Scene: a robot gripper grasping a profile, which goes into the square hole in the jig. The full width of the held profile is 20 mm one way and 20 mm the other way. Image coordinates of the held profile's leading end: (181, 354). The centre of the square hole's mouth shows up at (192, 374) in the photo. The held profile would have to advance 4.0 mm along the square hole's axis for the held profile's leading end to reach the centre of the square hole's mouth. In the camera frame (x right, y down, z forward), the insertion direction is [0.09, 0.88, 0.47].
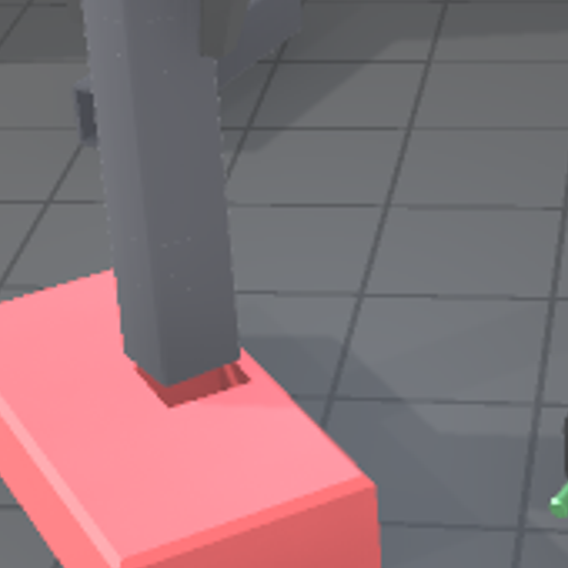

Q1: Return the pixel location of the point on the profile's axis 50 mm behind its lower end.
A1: (160, 152)

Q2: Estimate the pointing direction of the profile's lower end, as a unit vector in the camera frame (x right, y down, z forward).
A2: [0.08, 0.88, 0.46]

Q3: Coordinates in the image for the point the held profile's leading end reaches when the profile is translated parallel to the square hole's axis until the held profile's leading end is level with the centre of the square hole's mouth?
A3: (183, 369)

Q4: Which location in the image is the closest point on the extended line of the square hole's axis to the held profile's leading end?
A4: (190, 359)

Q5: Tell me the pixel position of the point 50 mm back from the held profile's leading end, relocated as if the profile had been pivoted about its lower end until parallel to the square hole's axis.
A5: (157, 153)

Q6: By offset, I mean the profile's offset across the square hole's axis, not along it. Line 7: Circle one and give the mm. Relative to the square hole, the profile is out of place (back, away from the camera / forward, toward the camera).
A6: Back, away from the camera, 2.2 mm

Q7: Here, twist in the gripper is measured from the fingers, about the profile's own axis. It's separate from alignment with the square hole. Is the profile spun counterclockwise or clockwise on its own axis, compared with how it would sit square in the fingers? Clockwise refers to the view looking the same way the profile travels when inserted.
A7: Clockwise

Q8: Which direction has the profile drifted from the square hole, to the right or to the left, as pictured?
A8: It has drifted to the left.

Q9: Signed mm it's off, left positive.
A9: 1.8 mm

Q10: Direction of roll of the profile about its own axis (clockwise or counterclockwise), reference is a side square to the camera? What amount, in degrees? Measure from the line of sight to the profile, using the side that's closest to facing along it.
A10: Counterclockwise, 28 deg
